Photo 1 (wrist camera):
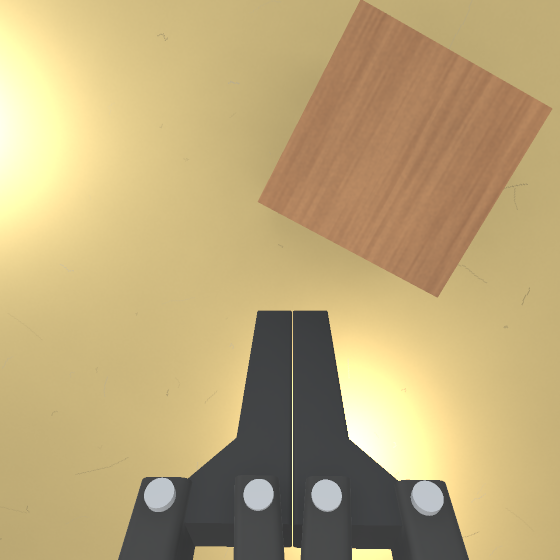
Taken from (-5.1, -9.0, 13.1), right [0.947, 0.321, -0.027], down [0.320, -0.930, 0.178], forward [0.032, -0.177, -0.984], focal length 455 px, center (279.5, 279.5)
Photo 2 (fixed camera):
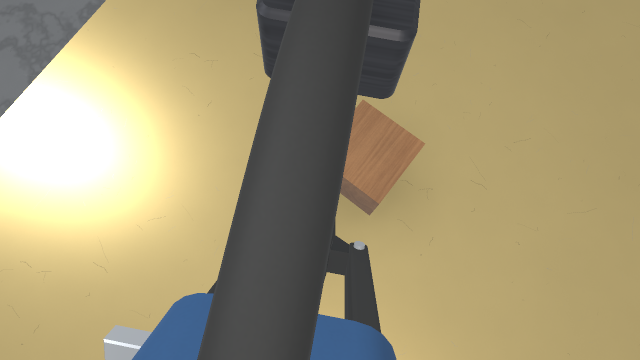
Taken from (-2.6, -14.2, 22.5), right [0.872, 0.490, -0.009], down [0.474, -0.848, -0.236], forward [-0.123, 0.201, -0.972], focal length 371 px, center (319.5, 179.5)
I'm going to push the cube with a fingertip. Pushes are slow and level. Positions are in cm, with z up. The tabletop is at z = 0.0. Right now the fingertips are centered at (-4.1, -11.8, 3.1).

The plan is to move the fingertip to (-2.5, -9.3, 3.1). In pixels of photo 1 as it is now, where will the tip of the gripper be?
(401, 247)

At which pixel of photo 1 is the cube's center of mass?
(380, 164)

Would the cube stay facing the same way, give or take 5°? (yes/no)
no

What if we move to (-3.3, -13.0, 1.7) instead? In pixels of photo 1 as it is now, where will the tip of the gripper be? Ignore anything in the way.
(305, 365)

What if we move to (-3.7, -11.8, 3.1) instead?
(312, 333)

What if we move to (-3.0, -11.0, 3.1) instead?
(352, 310)

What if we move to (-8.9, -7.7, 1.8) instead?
(159, 89)

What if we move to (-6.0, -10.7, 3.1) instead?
(228, 258)

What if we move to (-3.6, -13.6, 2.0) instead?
(287, 386)

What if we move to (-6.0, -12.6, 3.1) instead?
(204, 335)
